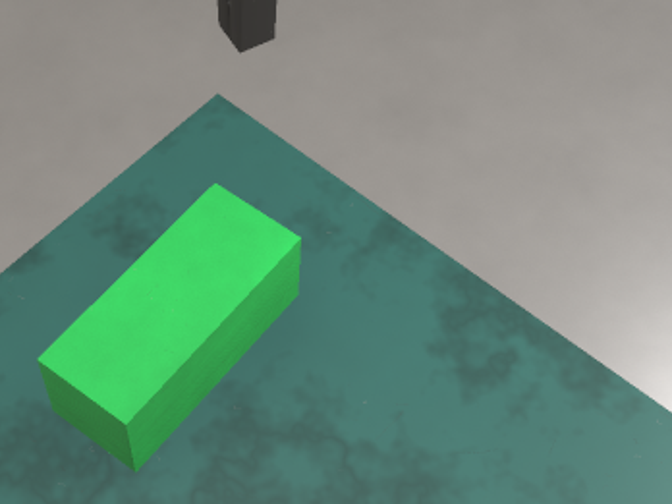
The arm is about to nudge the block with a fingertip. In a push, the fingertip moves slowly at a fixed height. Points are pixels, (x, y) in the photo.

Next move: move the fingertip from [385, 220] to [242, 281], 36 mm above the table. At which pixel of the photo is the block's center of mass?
[176, 325]

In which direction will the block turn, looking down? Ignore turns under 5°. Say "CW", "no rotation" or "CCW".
no rotation
